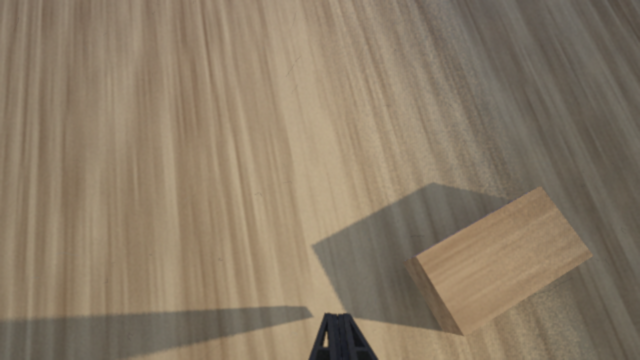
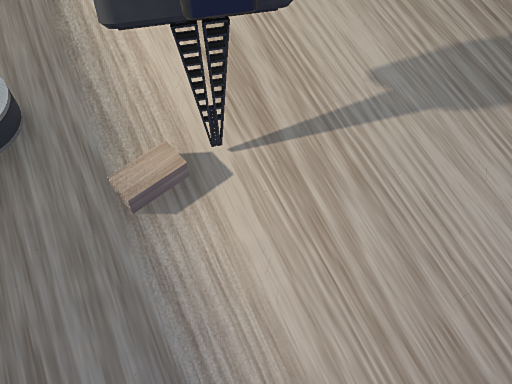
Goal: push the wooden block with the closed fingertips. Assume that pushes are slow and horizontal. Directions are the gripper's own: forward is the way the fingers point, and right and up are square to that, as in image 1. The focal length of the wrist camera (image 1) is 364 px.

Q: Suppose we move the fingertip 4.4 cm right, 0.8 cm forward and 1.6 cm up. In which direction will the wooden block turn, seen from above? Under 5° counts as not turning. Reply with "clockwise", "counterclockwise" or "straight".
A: straight
